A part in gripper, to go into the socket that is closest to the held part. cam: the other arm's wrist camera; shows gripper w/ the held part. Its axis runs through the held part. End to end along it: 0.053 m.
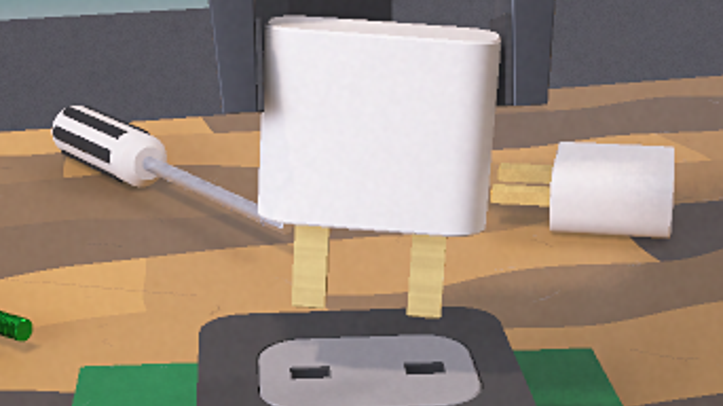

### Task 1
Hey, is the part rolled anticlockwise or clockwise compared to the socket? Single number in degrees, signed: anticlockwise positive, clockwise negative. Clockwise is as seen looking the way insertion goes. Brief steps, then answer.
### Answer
Across its bottom, its midline runs from (292, 304) to (440, 316)
Matched to the socket, that would run from (292, 308) to (439, 312)
So it's rolled about 10° clockwise
So: -10
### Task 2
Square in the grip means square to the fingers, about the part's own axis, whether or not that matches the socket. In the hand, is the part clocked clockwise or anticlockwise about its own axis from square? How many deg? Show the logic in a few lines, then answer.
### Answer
Across its bottom, its midline runs from (292, 304) to (440, 316)
Square in the fingers, that would run from (292, 308) to (439, 312)
So it's rolled about 10° clockwise
So: 10° clockwise
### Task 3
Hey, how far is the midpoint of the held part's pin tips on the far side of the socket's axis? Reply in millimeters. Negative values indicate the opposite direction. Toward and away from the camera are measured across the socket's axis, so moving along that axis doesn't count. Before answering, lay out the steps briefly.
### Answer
Bottom at (366, 310), socket at (367, 370)
Gap along the axis ≈ 11.5 mm
Pushed straight in, it lands at (366, 365)
Its miss has a component of 4.8 px further from the camera
Scale that way ≈ 2.14 px/mm
Offset = 4.8 / 2.14 = 2.2 mm
So: 2.2
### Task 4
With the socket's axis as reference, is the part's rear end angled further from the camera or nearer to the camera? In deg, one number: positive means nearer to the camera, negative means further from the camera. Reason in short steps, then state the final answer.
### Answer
If it were straight, the part would be seen about 68° from end-on
It's seen about 72° from end-on
Its rear end leans 72 - 68 = 4° further from the camera, so its bottom points nearer to the camera
So: -4
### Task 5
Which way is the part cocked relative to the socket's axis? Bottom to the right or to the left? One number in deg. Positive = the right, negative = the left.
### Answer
-4
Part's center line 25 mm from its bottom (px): (374, 182)
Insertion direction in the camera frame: [0.00, 0.92, 0.39]
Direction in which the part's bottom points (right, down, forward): [-0.06, 0.95, 0.31]
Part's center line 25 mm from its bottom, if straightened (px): (365, 184)
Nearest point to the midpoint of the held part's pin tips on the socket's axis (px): (367, 314)
